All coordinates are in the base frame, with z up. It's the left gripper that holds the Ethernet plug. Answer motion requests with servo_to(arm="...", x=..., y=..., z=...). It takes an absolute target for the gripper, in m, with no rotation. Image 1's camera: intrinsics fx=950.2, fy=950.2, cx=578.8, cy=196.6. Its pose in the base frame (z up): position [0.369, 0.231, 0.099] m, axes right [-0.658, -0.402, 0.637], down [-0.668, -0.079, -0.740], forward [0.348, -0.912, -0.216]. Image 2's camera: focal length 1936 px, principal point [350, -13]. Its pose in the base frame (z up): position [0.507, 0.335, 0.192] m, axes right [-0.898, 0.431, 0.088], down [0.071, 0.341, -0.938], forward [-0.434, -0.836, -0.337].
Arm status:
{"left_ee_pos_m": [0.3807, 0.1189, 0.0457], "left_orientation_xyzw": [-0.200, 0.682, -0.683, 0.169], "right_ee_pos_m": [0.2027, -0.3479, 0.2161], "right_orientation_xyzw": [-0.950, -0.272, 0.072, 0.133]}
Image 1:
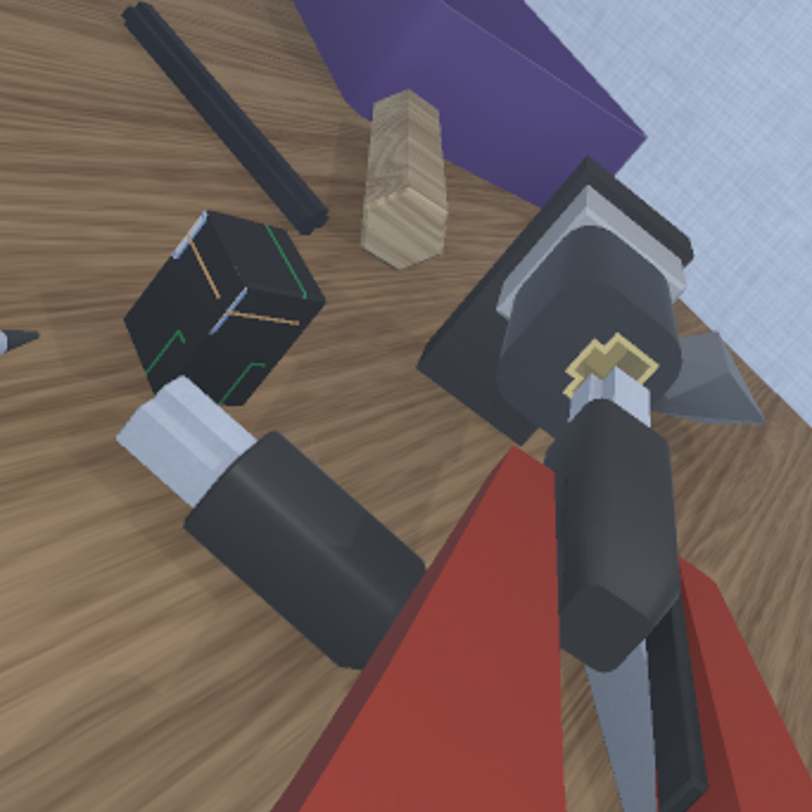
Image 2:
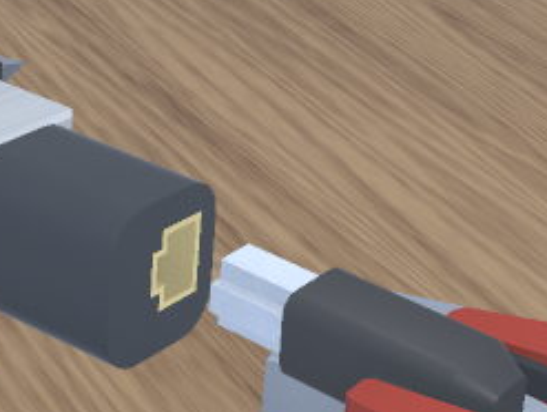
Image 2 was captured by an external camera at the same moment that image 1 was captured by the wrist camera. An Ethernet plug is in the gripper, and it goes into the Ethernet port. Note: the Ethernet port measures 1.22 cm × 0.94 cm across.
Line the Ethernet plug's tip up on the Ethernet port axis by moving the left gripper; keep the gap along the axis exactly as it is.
servo_to(arm="left", x=0.3798, y=0.1184, z=0.0450)
